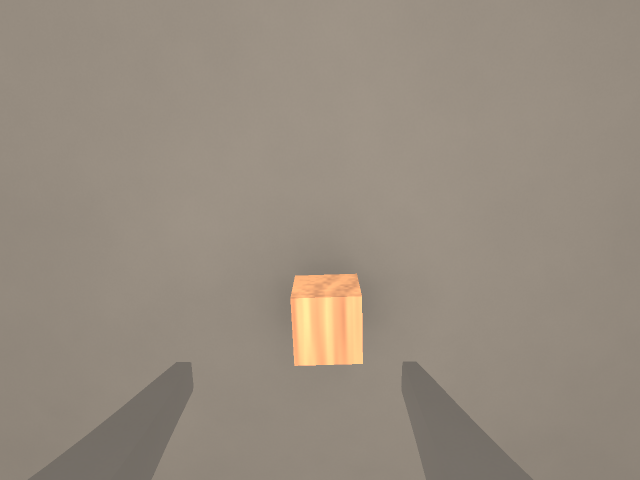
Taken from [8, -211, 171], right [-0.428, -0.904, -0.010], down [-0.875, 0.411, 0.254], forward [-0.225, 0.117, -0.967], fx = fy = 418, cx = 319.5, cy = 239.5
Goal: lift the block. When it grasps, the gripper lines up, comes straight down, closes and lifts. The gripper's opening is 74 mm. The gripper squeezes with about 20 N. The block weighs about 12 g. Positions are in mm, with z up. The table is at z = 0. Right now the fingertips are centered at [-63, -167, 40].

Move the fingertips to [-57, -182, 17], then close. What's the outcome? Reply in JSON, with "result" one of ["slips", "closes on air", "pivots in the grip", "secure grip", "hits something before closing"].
{"result": "secure grip"}
